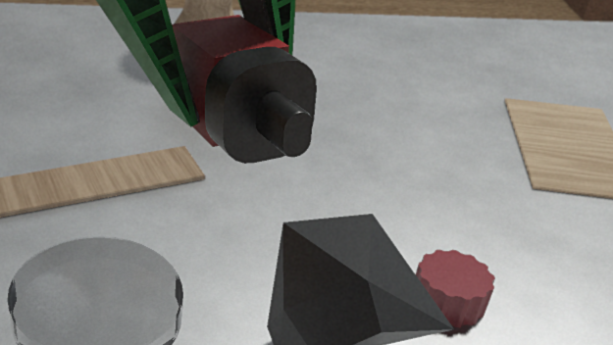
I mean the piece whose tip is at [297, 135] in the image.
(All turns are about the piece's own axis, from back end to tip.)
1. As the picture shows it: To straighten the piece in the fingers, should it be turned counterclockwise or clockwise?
counterclockwise
